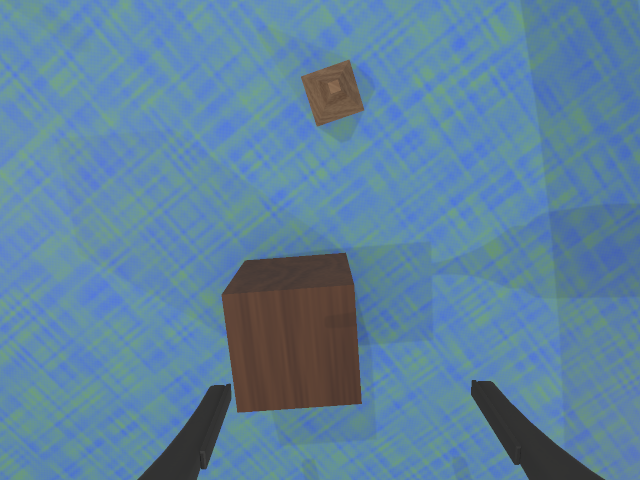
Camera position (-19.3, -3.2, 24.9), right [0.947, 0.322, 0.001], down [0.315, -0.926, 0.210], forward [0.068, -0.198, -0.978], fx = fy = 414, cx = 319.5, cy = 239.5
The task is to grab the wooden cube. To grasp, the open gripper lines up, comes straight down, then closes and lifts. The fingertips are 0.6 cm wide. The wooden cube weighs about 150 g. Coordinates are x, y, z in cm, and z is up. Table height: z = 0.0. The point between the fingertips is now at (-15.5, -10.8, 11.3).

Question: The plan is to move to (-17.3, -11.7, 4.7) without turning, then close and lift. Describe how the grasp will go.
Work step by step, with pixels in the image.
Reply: Open fingertips: (218, 322) and (385, 319)
Their height above the table: 4.7 cm
Way in: clear.
The fingers overlap it by 1.6 cm from their tips.
Width at the pads: 6.2 cm
Once gripped, the pads press on it head-on.
Weight: about 150 g
Center of mass: (297, 324), 0.9 cm horizontally from the middle of where it's gripped
The pads can hold that.
Answer: It's held firmly, and lifts cleanly.
